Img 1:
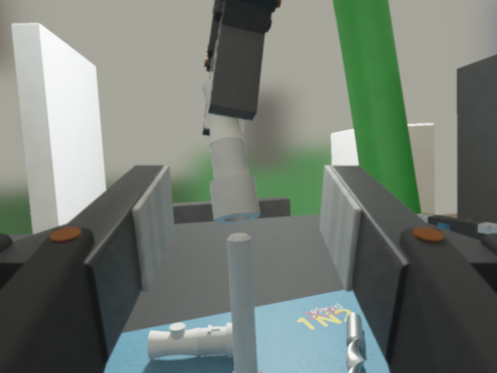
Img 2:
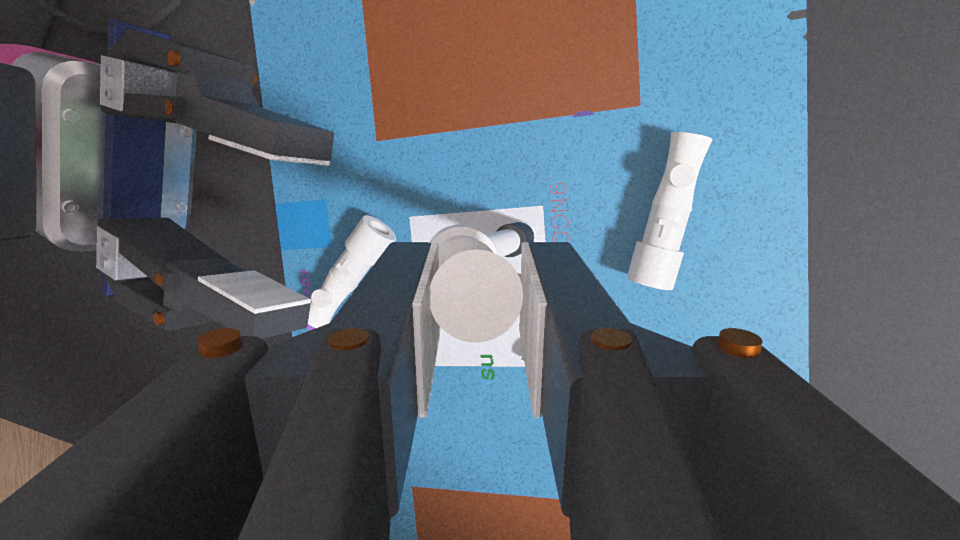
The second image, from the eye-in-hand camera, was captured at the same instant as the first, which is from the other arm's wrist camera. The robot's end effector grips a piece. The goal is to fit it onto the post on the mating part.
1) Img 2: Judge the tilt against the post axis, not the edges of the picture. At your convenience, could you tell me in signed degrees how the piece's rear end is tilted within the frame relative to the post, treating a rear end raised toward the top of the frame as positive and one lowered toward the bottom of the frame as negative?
-6.6°
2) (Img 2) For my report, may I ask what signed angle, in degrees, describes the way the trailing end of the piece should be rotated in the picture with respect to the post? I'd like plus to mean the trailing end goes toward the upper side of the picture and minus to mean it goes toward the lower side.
+6.6°
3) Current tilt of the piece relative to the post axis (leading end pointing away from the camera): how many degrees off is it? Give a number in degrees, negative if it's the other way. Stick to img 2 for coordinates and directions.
+20.1
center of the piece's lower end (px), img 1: [237, 218]
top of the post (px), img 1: [238, 234]
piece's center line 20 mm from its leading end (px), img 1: [231, 176]
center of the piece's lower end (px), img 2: [458, 257]
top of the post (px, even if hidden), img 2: [465, 255]
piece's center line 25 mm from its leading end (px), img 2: [463, 267]
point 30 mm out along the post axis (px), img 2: [431, 267]
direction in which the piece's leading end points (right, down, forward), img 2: [-0.09, -0.13, 0.99]
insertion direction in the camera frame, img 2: [0.28, -0.13, 0.95]
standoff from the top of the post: 7.2 mm
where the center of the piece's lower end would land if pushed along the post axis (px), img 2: [465, 255]
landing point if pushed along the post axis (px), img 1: [238, 234]
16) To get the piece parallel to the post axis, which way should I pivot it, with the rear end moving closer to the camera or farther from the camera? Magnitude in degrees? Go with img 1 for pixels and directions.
20.7 degrees closer
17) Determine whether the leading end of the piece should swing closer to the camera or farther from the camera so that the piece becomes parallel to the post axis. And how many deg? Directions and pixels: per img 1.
20.7 degrees farther
